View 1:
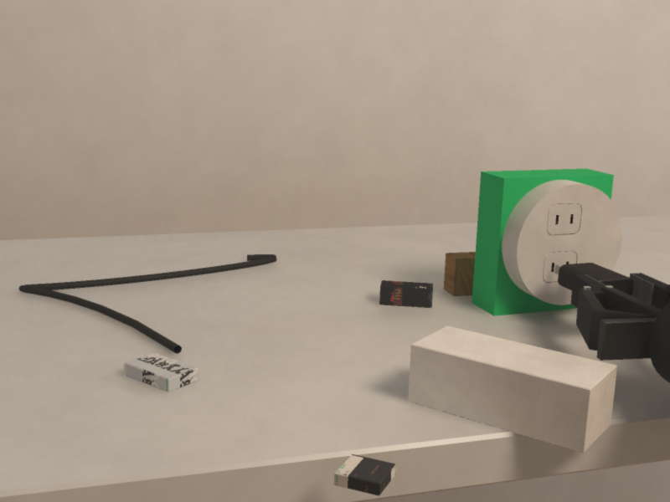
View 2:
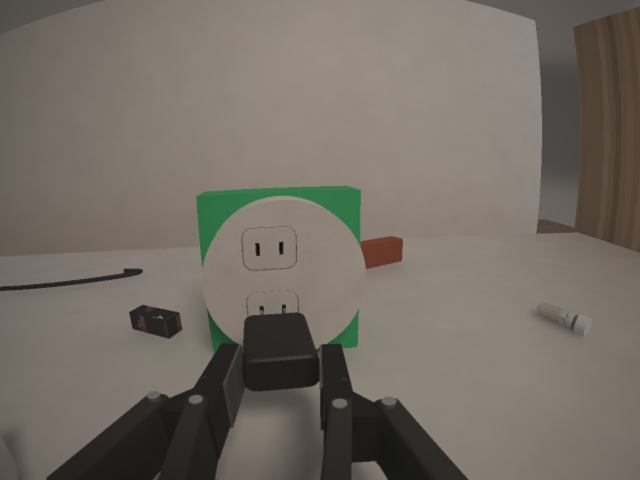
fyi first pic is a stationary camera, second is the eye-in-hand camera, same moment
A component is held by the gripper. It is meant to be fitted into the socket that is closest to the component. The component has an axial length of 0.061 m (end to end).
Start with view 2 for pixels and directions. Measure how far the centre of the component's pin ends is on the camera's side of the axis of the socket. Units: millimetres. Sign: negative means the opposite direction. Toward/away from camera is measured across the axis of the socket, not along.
-0.3
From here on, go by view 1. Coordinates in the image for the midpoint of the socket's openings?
[560, 266]
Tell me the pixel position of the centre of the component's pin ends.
[562, 268]
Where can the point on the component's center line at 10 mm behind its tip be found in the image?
[570, 271]
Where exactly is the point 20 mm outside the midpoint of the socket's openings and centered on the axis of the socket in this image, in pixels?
[576, 273]
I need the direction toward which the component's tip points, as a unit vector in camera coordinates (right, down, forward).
[-0.35, -0.23, 0.91]
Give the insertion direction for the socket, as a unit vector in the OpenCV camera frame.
[-0.35, -0.23, 0.91]
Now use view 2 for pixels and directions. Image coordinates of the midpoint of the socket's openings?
[273, 311]
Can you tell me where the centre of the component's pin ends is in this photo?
[273, 314]
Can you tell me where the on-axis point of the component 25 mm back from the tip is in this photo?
[276, 334]
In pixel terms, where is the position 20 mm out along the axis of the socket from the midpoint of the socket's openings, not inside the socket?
[275, 326]
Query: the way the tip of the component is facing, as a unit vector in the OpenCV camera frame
[-0.18, -0.24, 0.95]
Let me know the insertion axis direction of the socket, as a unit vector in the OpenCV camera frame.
[-0.18, -0.24, 0.95]
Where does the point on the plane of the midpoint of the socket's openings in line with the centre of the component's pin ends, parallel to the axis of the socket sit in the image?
[273, 311]
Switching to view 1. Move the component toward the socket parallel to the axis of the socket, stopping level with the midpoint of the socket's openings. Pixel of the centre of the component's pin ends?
[560, 267]
